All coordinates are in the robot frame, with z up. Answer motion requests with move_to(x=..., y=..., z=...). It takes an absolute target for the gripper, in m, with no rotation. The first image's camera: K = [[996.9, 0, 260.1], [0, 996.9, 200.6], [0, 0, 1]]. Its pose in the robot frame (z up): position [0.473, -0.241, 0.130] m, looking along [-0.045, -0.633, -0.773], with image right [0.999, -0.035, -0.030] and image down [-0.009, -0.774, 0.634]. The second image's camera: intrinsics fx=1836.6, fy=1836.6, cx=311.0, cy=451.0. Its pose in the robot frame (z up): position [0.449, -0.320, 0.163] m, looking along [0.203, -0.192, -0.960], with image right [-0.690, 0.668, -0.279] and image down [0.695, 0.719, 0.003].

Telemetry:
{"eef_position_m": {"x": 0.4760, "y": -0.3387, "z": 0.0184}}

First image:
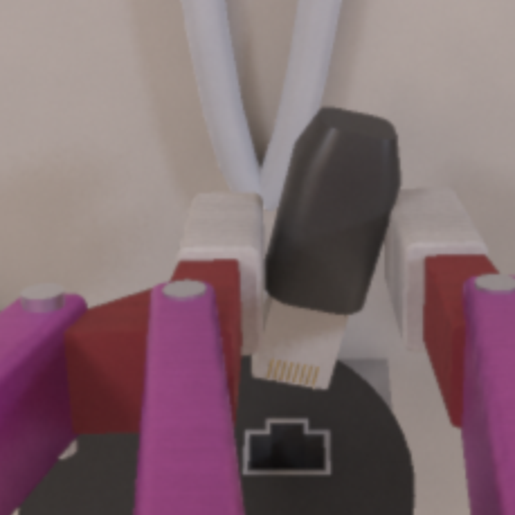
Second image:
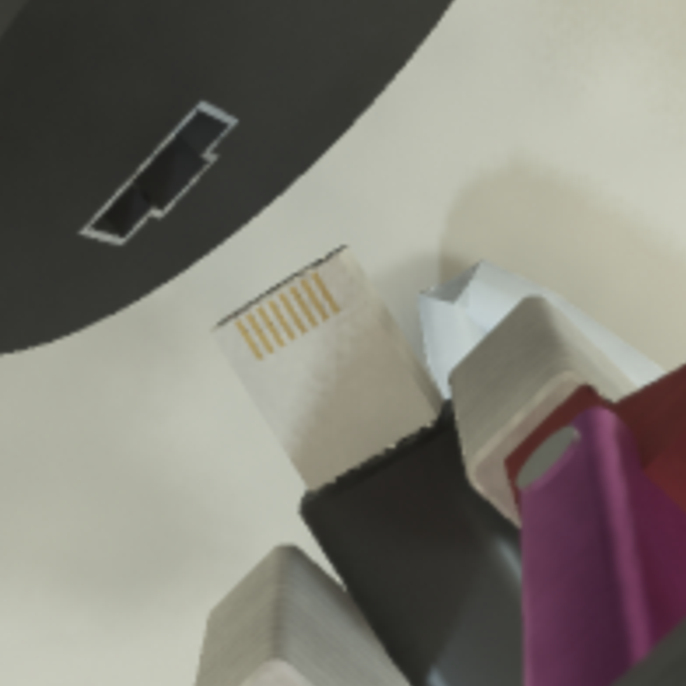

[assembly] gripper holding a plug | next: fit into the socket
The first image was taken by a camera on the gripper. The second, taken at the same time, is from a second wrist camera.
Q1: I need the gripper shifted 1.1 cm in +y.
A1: move_to(x=0.4760, y=-0.3277, z=0.0184)
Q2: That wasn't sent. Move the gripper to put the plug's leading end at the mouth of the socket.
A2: move_to(x=0.4756, y=-0.3492, z=0.0257)
